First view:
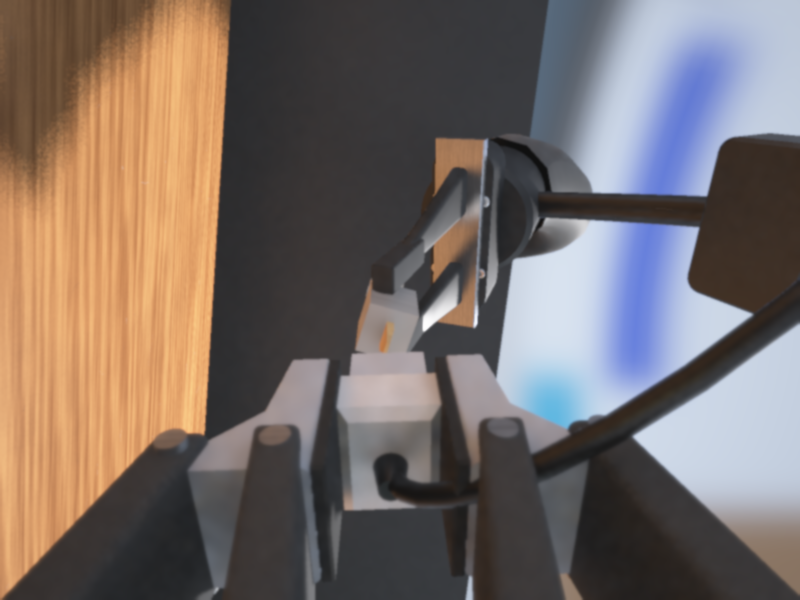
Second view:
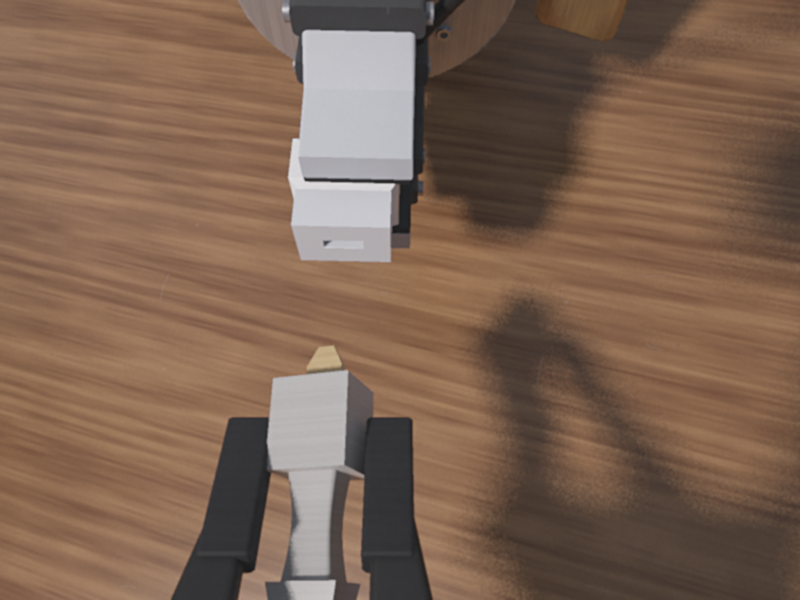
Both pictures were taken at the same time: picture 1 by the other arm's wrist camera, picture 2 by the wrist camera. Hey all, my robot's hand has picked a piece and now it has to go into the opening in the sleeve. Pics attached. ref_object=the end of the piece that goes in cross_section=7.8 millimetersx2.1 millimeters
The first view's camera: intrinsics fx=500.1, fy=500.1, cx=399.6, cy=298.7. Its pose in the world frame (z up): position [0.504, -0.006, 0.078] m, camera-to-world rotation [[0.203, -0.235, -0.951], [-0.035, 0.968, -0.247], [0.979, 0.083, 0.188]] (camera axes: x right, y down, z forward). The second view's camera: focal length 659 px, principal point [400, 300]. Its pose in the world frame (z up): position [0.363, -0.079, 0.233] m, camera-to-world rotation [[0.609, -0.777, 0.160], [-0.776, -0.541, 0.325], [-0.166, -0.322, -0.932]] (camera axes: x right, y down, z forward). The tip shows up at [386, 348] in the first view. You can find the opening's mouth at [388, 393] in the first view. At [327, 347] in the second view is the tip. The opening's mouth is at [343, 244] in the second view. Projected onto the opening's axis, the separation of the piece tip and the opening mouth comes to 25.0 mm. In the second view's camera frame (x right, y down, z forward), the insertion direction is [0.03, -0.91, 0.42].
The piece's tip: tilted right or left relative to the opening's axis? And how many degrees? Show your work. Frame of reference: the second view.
Tip at [327, 347]
30 mm back along its center line: [319, 492]
If it were straight, that would be at [315, 492]
The difference has a component of 3.3 px right
At about 5.22 px/mm, that's 3.3 / 5.22 = 0.6 mm
Its back end leans asin(0.6 / 30) = 1° that way, so its tip points left
=> left, 1°
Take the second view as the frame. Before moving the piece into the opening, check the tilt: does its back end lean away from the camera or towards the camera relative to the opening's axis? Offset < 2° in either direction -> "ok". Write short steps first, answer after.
If it were straight, the piece would be seen about 70° from end-on
It's seen about 69° from end-on
Its back end leans 70 - 69 = 1° towards the camera, so its tip points away from the camera
=> ok
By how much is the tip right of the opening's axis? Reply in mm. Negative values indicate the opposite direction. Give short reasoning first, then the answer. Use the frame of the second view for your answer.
Tip at [327, 347], opening at [343, 244]
Gap along the axis ≈ 25.0 mm
Pushed straight in, it lands at [335, 244]
Its miss has a component of 8.1 px left
Scale that way ≈ 4.41 px/mm
Offset = 8.1 / 4.41 = 1.8 mm
=> -1.8
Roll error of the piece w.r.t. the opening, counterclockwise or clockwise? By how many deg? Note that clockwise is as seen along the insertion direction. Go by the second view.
counterclockwise, 18°
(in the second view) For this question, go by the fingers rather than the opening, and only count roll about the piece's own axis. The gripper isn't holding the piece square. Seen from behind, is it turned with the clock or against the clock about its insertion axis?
It's turned against the clock.
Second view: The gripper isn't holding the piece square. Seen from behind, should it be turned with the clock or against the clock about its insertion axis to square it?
It should be turned with the clock.
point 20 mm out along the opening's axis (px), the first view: [387, 351]
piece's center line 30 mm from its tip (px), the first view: [386, 302]
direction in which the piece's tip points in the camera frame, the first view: [0.02, 0.41, -0.91]
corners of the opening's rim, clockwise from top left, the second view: [323, 240], [362, 241], [363, 248], [324, 247]
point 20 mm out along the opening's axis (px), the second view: [337, 325]
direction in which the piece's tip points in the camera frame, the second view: [0.00, -0.90, 0.43]
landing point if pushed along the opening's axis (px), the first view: [387, 400]
